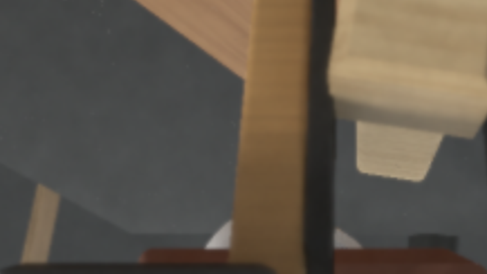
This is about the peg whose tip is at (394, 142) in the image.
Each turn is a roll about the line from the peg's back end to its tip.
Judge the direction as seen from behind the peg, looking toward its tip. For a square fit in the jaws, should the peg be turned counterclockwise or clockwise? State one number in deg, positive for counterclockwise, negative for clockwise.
9
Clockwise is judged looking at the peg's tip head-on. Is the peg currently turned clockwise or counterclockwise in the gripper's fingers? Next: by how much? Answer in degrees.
Counterclockwise, 9°
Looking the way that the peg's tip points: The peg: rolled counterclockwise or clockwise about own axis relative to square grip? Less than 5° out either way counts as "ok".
Clockwise
